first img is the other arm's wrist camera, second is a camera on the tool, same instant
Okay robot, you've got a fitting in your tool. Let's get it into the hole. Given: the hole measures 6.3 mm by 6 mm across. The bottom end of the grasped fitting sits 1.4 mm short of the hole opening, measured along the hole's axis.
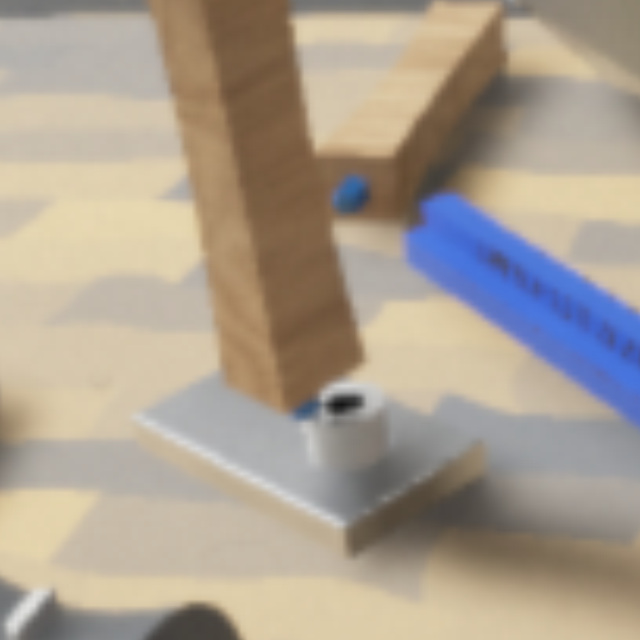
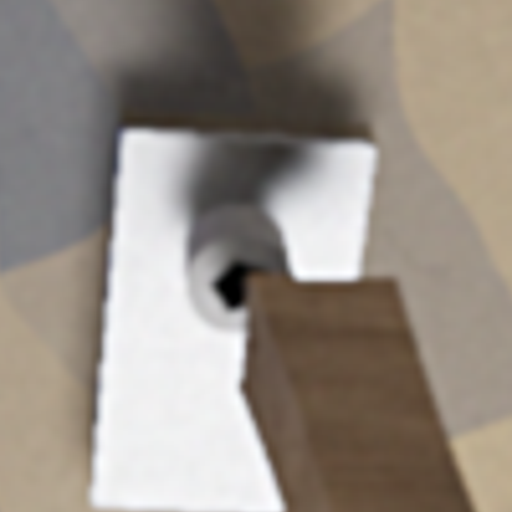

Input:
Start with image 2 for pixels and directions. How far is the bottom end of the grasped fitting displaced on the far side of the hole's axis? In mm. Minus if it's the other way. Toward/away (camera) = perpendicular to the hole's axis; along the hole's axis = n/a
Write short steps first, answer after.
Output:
Image 2: tip at [304, 302], hole at [241, 286]
Image 1: tip at [304, 412], hole at [343, 403]
Let g be the gap along the axis, d the offset away from image 2's camera, and s the offset to the right in image 2
s ≈ 5.8 mm
In image 2 it looks 2.5 mm out along the axis: 0.5 g + 0.87 d - 0.03 s = 2.5
In image 1 it looks -0.5 mm out along the axis: 0.86 g + 0.3 d - 0.41 s = -0.5
Solving: g = 1.4 mm, d = 2.3 mm
=> 2.3
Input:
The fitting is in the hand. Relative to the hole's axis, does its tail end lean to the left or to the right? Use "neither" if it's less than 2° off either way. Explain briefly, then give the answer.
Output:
Tip at [304, 302]
30 mm back along its center line: [365, 479]
If it were straight, that would be at [343, 479]
The difference has a component of 21.6 px to the right
At about 11.85 px/mm, that's 21.6 / 11.85 = 1.8 mm
Its tail end leans asin(1.8 / 30) = 3° that way, so its tip points to the left
=> right
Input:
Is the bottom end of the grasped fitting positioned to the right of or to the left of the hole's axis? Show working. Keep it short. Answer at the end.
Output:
Tip at [304, 302], hole at [241, 286]
Gap along the axis ≈ 1.4 mm
Pushed straight in, it lands at [302, 295]
Its miss has a component of 58.8 px to the right
Scale that way ≈ 10.07 px/mm
Offset = 58.8 / 10.07 = 5.8 mm
=> right
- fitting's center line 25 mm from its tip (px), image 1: [268, 248]
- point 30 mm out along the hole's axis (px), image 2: [269, 460]
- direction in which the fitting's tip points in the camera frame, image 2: [-0.05, -0.45, 0.89]
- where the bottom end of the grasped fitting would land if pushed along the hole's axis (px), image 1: [305, 422]
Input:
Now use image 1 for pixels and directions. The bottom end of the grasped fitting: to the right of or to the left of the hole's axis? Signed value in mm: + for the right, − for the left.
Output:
-5.4
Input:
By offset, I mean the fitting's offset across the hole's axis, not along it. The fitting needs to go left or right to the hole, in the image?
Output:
Right
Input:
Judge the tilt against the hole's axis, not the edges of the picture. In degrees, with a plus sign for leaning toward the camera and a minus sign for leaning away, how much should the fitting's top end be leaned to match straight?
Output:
-2°
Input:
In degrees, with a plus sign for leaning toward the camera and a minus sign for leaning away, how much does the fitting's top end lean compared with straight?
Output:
+2°
